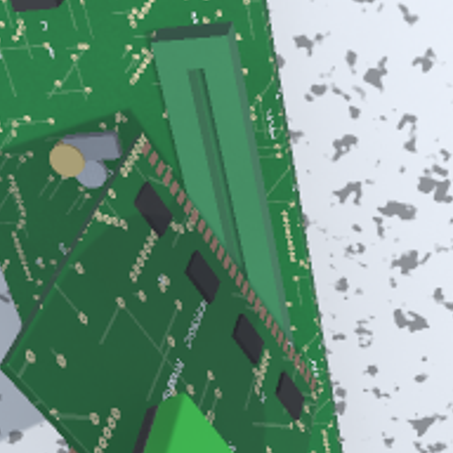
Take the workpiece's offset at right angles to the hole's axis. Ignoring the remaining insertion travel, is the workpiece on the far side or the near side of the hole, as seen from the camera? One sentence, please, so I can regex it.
It is on the far side.
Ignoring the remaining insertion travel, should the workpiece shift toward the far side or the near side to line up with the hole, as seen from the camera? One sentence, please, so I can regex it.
It should shift toward the near side.
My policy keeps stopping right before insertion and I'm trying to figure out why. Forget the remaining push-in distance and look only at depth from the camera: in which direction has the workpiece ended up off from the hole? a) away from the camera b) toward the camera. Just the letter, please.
a
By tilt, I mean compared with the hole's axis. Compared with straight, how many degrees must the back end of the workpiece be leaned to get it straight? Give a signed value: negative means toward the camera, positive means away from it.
-3°
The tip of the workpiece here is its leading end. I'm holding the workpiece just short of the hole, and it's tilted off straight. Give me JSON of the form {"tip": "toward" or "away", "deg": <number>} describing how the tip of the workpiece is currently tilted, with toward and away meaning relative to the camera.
{"tip": "toward", "deg": 3}
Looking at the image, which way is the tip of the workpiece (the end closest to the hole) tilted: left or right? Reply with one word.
right
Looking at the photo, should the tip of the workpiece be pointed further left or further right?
It should be pointed further left.
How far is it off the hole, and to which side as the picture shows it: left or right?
3.0 mm to the right
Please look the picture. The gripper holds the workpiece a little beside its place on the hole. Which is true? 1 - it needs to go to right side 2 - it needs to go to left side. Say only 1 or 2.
2
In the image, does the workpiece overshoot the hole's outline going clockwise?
No.
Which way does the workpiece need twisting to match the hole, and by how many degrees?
Clockwise, 22°
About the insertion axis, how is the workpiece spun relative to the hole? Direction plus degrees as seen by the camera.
CCW 22°
